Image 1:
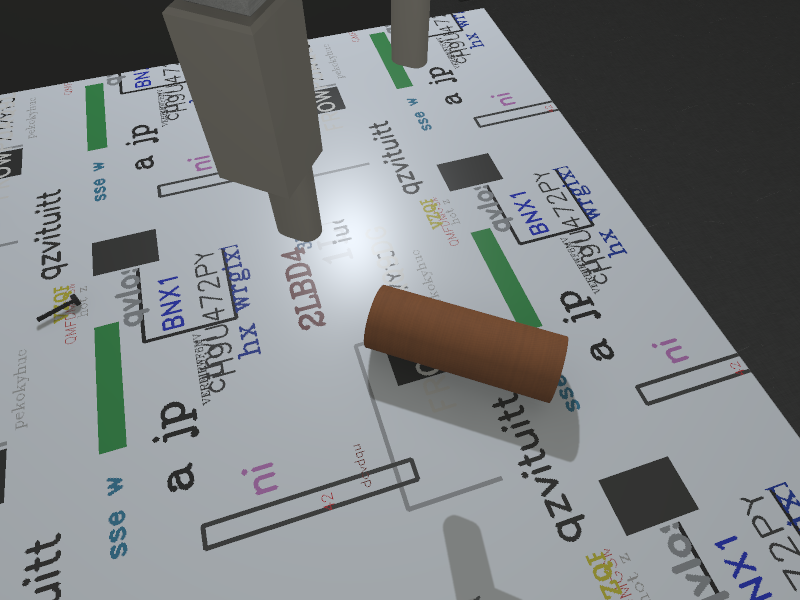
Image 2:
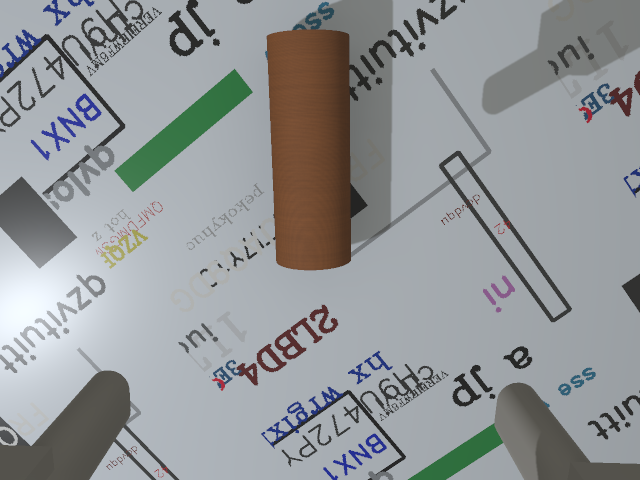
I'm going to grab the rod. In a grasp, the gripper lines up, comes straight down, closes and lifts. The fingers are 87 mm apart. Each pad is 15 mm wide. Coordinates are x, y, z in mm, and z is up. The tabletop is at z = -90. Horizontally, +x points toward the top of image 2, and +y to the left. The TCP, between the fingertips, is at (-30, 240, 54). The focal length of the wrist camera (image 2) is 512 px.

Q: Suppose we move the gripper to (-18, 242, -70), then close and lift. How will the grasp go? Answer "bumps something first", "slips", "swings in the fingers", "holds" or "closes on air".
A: holds

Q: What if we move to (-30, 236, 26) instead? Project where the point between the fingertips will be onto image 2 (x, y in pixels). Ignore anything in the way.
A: (327, 351)
